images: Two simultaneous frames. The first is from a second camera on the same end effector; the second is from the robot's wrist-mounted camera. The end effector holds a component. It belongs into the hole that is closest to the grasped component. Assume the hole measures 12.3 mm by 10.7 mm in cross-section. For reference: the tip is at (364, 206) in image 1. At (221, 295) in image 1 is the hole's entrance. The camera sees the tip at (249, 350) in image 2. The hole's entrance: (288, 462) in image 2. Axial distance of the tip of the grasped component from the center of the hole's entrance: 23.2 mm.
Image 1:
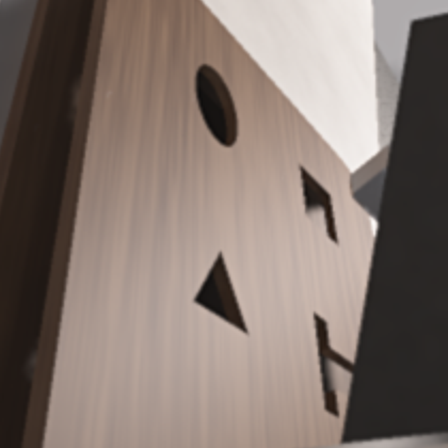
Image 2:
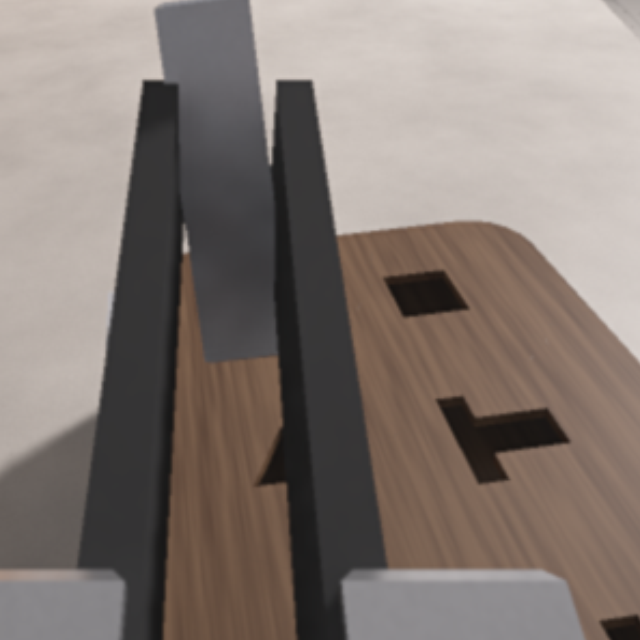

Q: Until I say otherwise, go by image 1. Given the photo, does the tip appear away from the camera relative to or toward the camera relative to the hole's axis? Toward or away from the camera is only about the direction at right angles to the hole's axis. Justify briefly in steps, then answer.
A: Image 1: tip at (364, 206), hole at (221, 295)
Image 2: tip at (249, 350), hole at (288, 462)
Let g be the gap along the axis, d the offset away from image 1's camera, and s the offset downward in image 1
s ≈ -2.9 mm
In image 1 it looks 18.7 mm out along the axis: 0.89 g + 0.46 d + 0.01 s = 18.7
In image 2 it looks -4.9 mm across the axis (right is positive): 0.68 d + 0.73 s = -4.9
Solving: g = 23.2 mm, d = -4.1 mm
Final answer: toward
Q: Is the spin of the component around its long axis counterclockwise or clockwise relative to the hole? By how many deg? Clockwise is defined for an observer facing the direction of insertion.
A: 7 degrees clockwise
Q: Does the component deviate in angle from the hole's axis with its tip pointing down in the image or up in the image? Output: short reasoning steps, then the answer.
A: Tip at (364, 206)
10 mm back along its center line: (427, 155)
If it were straight, that would be at (437, 173)
The difference has a component of 20.9 px up in the image
At about 7.9 px/mm, that's 20.9 / 7.9 = 2.6 mm
Its rear end leans asin(2.6 / 10) = 15° that way, so its tip points down in the image
Final answer: down
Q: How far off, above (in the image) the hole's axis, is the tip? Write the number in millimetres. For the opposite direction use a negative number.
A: 2.9
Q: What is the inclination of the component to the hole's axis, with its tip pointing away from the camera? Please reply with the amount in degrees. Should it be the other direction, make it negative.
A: -9
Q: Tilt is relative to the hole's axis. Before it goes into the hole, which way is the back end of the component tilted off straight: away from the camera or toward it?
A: The back end is tilted 9° away from the camera.
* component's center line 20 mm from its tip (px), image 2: (230, 208)
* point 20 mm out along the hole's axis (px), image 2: (285, 362)
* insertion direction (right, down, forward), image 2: [0.06, 0.88, 0.46]
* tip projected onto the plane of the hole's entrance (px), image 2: (256, 467)
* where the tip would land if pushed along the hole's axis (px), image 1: (198, 280)
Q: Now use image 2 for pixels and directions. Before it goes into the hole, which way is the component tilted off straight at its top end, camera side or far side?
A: Far side
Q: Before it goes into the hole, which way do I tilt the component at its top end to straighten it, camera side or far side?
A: Camera side
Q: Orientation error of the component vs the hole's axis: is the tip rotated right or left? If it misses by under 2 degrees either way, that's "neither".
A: right
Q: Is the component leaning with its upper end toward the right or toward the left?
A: Its upper end is leaning toward the left.
